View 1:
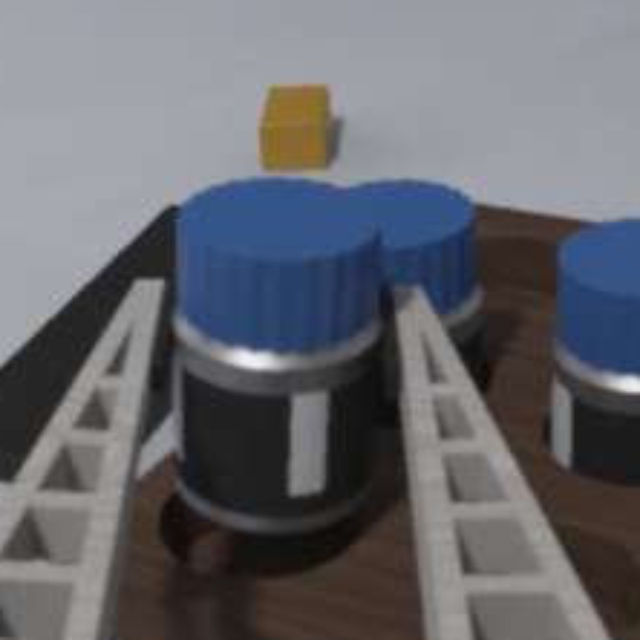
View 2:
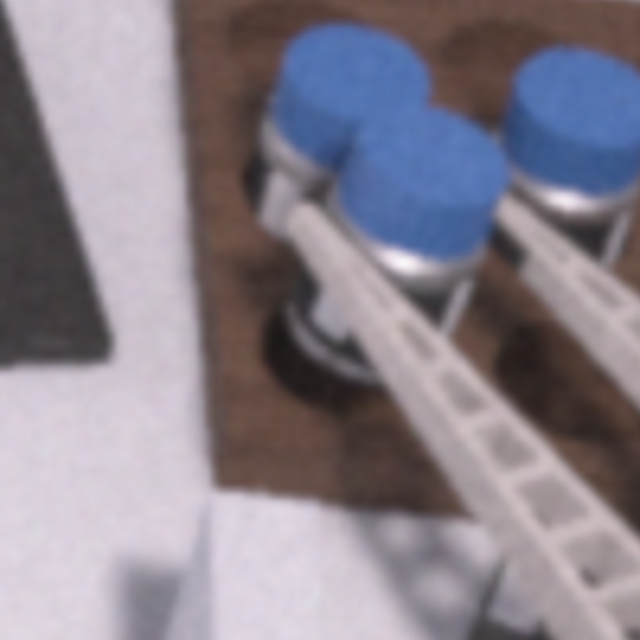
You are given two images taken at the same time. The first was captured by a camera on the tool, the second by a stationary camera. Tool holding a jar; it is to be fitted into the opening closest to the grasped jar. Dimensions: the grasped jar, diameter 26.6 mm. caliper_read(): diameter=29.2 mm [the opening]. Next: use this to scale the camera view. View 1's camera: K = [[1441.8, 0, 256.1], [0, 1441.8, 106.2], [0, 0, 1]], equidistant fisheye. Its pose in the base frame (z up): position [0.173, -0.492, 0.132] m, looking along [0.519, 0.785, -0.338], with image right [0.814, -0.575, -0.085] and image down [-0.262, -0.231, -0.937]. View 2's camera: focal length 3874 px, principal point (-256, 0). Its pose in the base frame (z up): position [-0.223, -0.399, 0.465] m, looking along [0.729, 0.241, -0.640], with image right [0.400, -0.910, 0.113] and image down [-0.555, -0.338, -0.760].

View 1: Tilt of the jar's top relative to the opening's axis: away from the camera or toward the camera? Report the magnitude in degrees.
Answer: 0°
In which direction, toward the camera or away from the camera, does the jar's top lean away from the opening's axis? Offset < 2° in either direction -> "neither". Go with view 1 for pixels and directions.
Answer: neither
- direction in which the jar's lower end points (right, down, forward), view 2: [-0.20, 0.78, 0.59]
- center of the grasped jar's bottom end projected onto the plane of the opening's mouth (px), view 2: (355, 358)
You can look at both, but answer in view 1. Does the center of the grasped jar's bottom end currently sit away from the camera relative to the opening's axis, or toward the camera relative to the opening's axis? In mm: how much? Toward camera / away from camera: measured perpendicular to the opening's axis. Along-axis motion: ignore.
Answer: toward, 0.9 mm
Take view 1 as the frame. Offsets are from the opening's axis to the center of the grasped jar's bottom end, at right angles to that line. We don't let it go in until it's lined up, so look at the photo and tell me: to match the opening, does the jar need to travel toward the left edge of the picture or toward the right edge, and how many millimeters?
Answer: Toward the left edge, 1.7 mm
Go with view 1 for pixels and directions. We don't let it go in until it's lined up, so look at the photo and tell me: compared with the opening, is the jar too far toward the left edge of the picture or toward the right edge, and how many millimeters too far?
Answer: Toward the right edge, 1.7 mm
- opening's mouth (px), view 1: (263, 514)
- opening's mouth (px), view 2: (343, 357)
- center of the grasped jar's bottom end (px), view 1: (273, 485)
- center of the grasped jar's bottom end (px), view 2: (361, 335)
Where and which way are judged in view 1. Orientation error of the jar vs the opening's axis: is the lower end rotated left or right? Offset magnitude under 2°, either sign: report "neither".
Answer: left
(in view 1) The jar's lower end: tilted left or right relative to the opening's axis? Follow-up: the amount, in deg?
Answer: left, 6°
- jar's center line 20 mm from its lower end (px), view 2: (397, 246)
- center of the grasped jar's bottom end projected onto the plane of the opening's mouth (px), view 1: (276, 516)
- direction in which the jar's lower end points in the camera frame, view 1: [-0.02, 0.94, 0.34]
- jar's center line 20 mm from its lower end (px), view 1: (276, 358)
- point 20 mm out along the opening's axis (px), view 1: (250, 391)
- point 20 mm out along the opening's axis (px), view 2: (369, 272)
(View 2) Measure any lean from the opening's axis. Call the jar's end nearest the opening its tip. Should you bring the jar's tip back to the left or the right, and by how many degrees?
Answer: The right, 4°
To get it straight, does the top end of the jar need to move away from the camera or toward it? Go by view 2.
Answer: Toward
